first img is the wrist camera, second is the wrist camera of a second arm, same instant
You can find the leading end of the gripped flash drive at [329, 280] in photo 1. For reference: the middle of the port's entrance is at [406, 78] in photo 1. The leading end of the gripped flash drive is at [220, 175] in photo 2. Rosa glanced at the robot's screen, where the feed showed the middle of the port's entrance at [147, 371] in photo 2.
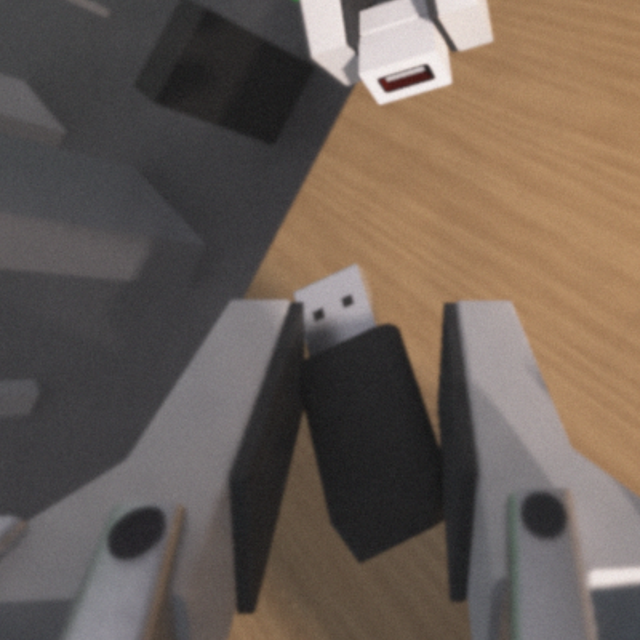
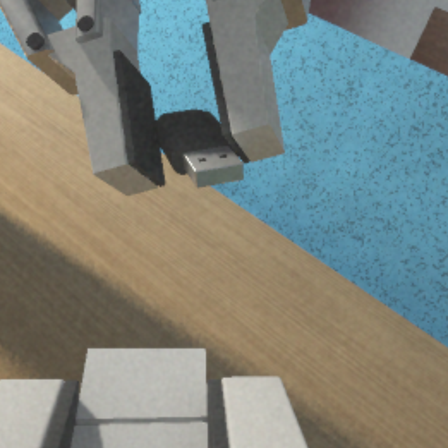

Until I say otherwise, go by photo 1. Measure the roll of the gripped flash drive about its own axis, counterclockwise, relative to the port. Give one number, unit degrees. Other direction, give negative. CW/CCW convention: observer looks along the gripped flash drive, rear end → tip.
-6

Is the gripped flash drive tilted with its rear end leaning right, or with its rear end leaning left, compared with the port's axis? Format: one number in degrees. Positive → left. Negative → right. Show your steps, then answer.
Tip at [329, 280]
30 mm back along its center line: [380, 462]
If it were straight, that would be at [319, 477]
The difference has a component of 60.8 px right
At about 6.96 px/mm, that's 60.8 / 6.96 = 8.7 mm
Its rear end leans asin(8.7 / 30) = 17° that way, so its tip points left
Answer: -17

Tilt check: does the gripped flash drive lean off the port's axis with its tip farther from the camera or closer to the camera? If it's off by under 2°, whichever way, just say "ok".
closer

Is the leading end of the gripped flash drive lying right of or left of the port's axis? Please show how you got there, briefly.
Tip at [329, 280], port at [406, 78]
Gap along the axis ≈ 50.6 mm
Pushed straight in, it lands at [339, 76]
Its miss has a component of 66.9 px left
Scale that way ≈ 4.25 px/mm
Offset = 66.9 / 4.25 = 15.7 mm
Answer: left

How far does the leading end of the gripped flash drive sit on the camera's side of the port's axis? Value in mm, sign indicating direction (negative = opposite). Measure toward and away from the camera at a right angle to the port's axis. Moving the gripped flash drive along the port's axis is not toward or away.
0.5

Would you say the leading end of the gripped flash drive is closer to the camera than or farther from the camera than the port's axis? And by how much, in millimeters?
0.5 mm closer

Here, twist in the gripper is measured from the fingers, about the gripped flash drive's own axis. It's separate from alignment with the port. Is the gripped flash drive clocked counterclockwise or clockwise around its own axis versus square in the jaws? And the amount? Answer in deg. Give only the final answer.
17° counterclockwise

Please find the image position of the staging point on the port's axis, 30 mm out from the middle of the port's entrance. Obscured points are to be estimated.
[412, 183]

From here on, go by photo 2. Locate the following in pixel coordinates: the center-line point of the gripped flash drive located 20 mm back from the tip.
[198, 145]

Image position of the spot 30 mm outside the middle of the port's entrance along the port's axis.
[155, 254]

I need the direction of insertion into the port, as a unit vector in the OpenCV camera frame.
[0.10, 0.59, -0.80]

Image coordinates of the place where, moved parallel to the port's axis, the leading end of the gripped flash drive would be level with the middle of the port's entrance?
[232, 343]
